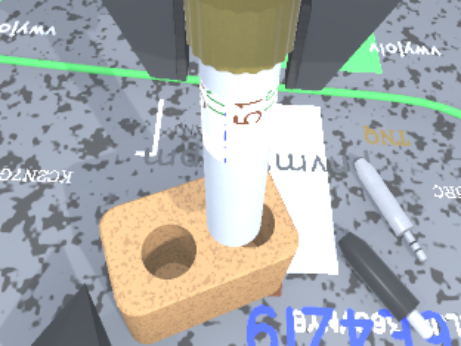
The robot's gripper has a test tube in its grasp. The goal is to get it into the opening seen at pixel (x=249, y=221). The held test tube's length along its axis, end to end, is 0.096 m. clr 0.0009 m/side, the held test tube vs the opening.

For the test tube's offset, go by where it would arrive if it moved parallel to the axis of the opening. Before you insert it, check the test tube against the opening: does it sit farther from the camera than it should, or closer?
Closer

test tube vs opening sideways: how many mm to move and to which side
5.1 mm, right

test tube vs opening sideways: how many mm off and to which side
5.1 mm, left

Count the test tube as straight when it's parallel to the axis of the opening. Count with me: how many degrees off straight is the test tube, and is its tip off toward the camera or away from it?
3 degrees, toward the camera.

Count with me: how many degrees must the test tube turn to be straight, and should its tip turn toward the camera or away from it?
3 degrees, away from the camera.

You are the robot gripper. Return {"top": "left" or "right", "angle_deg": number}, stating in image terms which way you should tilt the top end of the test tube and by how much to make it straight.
{"top": "right", "angle_deg": 3}

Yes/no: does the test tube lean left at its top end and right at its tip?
yes

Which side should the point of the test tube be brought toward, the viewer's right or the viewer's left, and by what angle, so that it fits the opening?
The viewer's left, 3°
